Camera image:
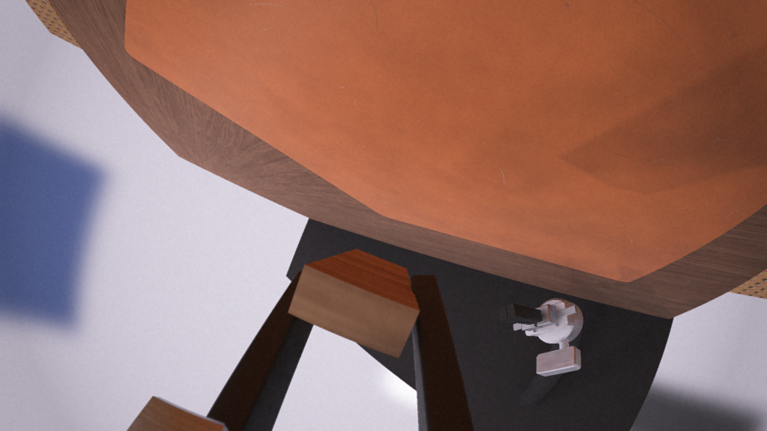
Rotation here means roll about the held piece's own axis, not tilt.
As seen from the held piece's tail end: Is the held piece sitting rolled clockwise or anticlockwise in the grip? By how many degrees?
clockwise, 20°

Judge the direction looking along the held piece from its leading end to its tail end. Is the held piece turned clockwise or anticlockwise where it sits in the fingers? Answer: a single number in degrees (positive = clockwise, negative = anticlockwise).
-20

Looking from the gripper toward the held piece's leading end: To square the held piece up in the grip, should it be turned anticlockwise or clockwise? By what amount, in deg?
anticlockwise, 20°
